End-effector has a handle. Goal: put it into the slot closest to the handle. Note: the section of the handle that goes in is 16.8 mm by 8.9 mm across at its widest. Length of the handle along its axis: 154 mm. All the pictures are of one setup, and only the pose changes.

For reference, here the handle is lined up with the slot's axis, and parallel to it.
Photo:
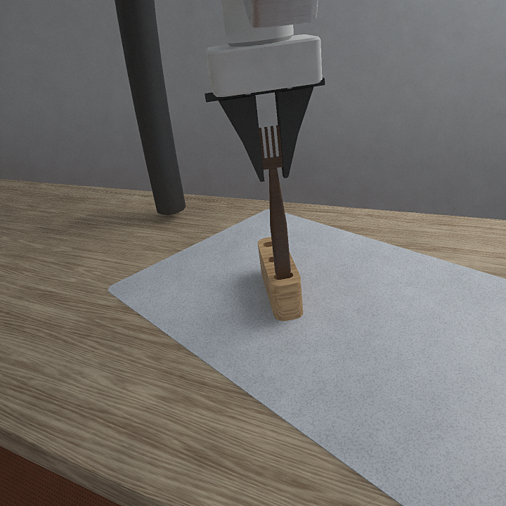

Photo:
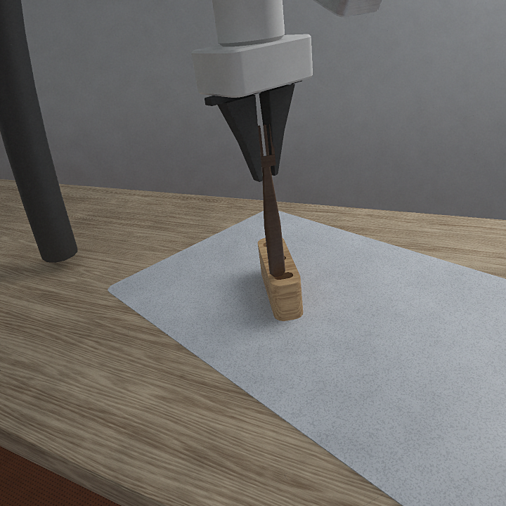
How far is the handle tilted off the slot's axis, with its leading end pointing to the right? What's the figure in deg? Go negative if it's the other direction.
0

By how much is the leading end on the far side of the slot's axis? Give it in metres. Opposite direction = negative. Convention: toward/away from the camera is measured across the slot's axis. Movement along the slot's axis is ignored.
-0.001

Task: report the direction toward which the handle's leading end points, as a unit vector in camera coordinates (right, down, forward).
[0.12, 0.89, 0.44]

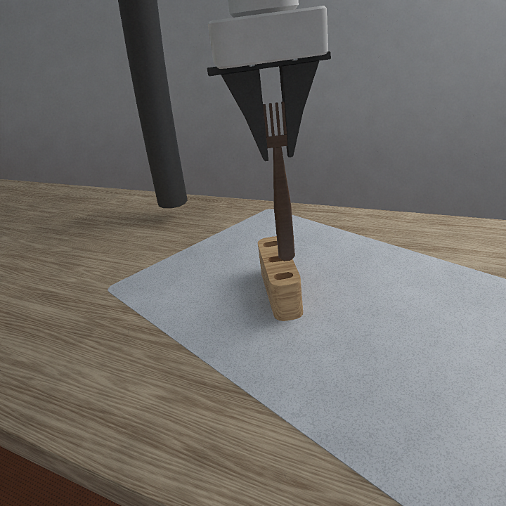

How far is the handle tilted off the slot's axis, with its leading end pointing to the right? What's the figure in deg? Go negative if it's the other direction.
0

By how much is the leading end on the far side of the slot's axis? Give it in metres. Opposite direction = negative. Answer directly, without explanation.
-0.003

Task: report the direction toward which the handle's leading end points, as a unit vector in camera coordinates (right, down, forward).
[0.11, 0.87, 0.47]

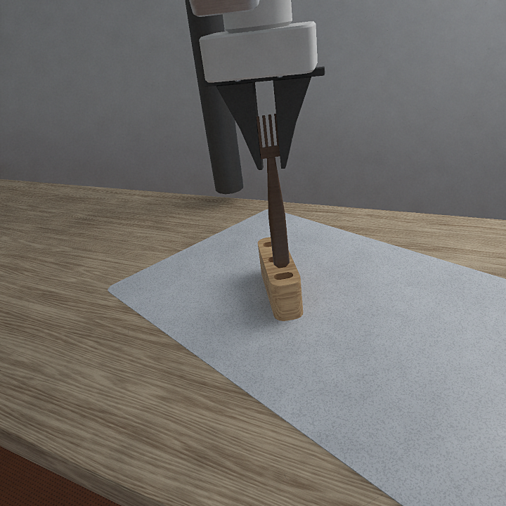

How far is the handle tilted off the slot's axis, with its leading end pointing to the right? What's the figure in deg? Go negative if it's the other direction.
0

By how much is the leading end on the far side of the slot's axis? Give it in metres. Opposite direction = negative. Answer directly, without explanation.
0.002

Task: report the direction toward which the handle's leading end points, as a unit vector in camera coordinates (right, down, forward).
[0.12, 0.87, 0.48]

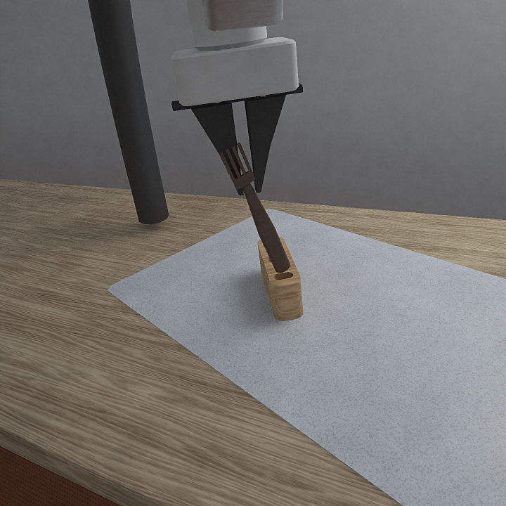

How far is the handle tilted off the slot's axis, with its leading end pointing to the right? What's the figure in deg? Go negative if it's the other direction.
12

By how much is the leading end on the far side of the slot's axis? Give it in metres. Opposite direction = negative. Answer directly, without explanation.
-0.005

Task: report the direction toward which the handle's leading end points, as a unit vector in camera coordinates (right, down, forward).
[0.32, 0.65, 0.69]

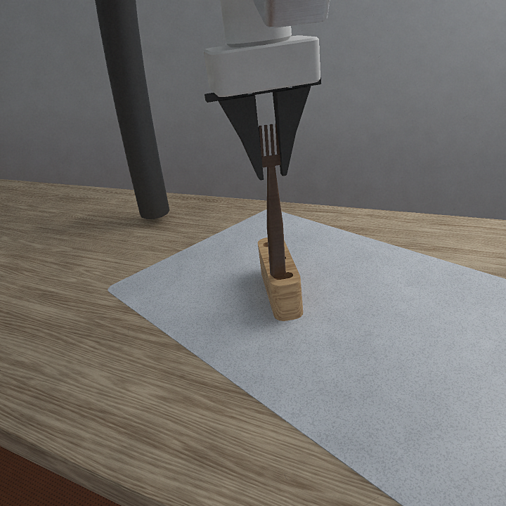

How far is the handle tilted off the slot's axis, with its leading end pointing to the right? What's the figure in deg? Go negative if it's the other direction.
-2

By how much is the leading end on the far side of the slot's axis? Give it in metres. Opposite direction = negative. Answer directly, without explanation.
-0.001

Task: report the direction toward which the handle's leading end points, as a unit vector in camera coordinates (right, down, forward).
[0.08, 0.91, 0.40]

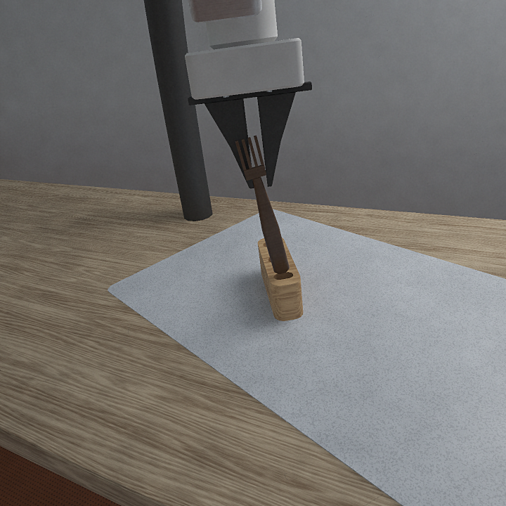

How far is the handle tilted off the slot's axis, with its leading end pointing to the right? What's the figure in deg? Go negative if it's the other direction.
7

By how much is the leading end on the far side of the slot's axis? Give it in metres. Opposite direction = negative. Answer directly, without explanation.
0.002

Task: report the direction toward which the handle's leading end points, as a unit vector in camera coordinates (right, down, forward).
[0.24, 0.75, 0.62]
